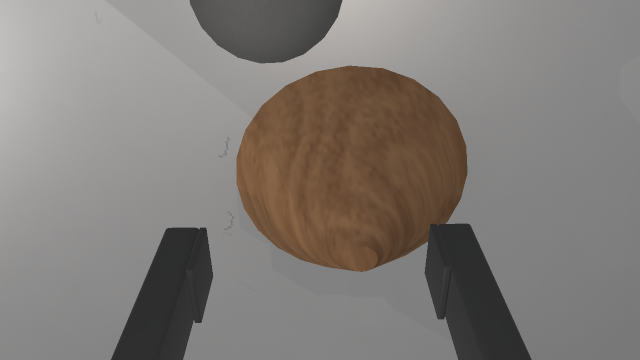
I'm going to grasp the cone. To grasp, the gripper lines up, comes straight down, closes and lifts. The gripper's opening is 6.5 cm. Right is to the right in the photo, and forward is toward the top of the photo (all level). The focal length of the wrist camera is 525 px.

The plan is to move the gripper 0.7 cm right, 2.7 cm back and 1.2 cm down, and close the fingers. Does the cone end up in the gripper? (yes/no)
no

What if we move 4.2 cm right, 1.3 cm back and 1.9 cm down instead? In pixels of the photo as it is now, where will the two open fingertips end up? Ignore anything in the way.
(346, 248) and (535, 246)

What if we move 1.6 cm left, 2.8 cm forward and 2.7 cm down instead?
(164, 128) and (369, 125)

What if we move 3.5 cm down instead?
(226, 191) and (408, 189)

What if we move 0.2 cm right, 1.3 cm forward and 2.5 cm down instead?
(225, 173) and (422, 170)
